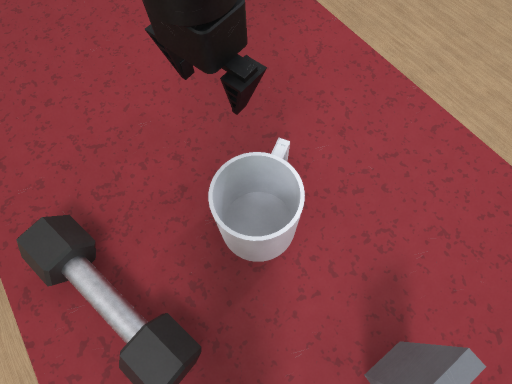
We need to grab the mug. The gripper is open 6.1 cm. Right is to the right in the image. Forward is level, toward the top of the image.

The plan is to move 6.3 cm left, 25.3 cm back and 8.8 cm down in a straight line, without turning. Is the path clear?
No.
